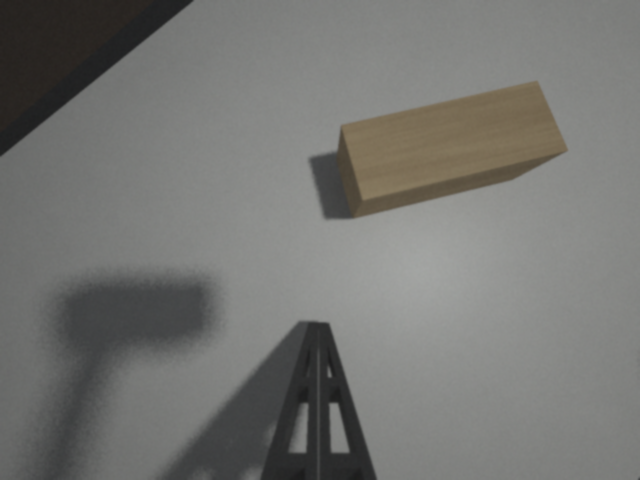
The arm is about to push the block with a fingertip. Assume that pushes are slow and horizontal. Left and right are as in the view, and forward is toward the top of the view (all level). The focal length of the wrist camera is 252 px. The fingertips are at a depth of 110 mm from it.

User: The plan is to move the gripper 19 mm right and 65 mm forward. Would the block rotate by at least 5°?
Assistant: Yes.

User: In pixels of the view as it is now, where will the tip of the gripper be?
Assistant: [358, 186]

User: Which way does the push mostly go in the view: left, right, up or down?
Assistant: up

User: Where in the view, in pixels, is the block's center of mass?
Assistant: [436, 155]

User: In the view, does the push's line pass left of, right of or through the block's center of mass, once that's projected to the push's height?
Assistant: Left of it
